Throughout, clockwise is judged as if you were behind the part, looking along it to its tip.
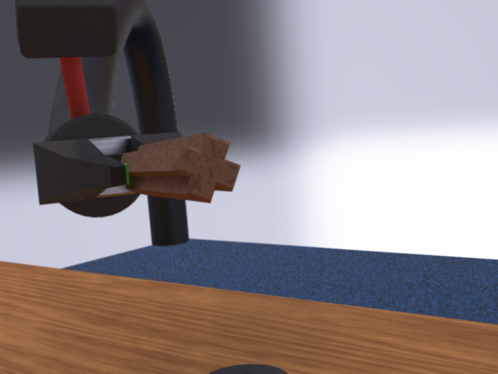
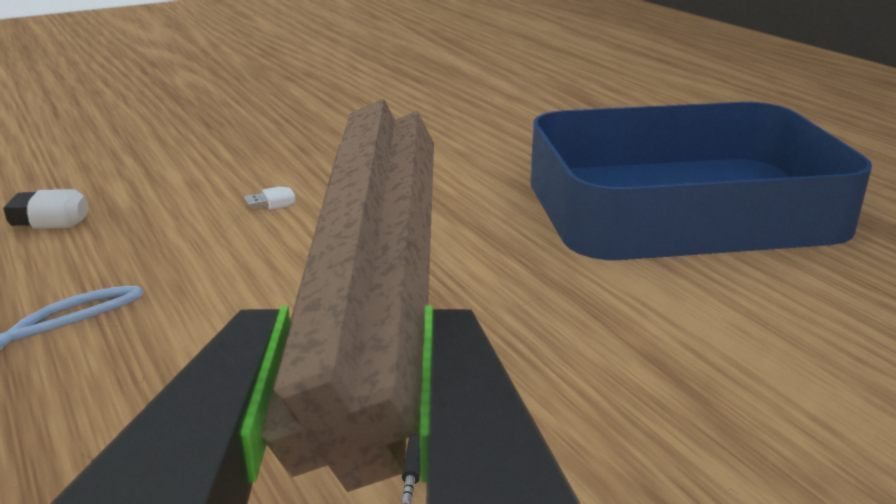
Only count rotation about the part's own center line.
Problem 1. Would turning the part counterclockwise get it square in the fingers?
No
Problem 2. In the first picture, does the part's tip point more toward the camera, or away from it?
Toward
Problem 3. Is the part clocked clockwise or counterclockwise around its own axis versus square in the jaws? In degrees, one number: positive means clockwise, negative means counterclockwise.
-24
